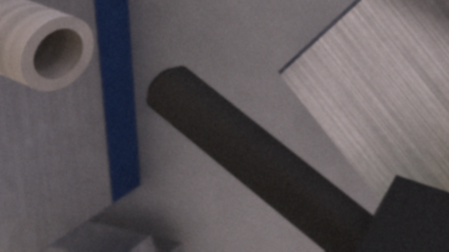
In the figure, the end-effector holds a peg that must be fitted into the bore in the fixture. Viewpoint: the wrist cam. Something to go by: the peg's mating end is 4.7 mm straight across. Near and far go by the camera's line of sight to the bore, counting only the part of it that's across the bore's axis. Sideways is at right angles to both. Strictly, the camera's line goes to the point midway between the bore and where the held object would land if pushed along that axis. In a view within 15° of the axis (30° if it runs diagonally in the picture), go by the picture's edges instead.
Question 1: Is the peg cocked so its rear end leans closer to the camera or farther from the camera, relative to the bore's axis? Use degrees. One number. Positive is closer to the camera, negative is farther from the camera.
-13
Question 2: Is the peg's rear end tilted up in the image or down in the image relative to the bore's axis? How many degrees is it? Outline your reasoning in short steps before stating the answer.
Leading end at [161, 81]
20 mm back along its center line: [325, 213]
If it were straight, that would be at [343, 151]
The difference has a component of 66.7 px down in the image
At about 12.34 px/mm, that's 66.7 / 12.34 = 5.4 mm
Its rear end leans asin(5.4 / 20) = 16° that way, so its leading end points up in the image
So: 16 degrees down
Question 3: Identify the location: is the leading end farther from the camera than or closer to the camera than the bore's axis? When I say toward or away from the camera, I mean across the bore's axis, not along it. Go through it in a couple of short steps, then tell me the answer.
Leading end at [161, 81], bore at [59, 53]
Gap along the axis ≈ 11.5 mm
Pushed straight in, it lands at [74, 47]
Its miss has a component of 10.1 px farther from the camera
Scale that way ≈ 8.34 px/mm
Offset = 10.1 / 8.34 = 1.2 mm
So: Farther
